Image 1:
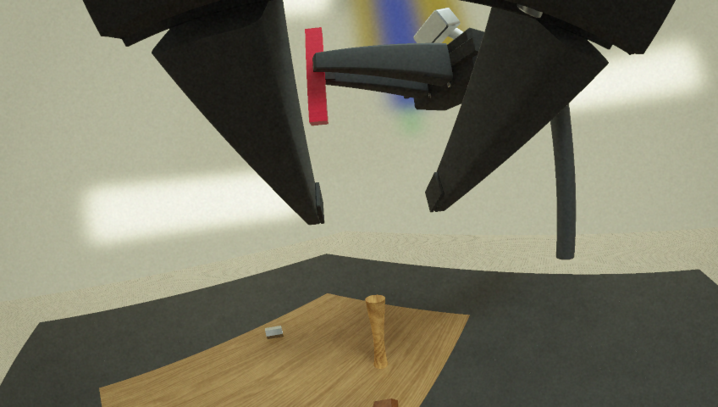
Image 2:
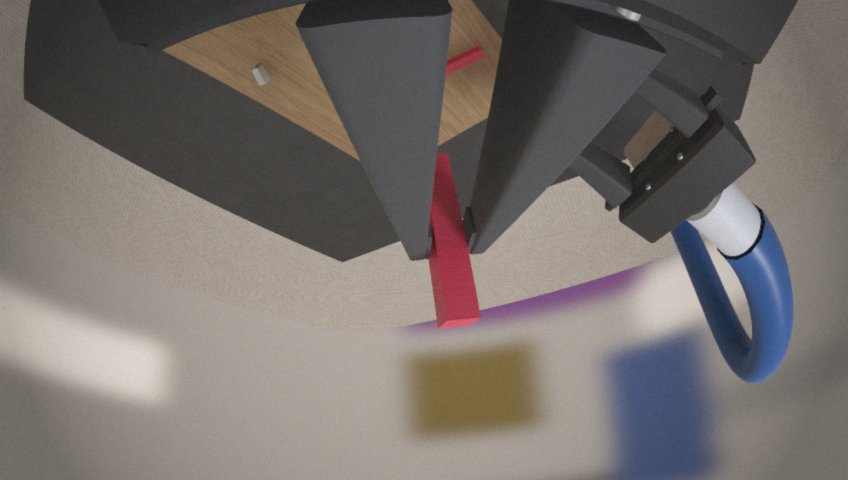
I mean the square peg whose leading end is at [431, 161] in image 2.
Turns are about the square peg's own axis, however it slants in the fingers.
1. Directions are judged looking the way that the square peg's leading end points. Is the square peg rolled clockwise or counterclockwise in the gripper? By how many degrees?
Clockwise, 12°

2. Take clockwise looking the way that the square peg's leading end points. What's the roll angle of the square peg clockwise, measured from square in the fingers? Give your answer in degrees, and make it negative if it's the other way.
12
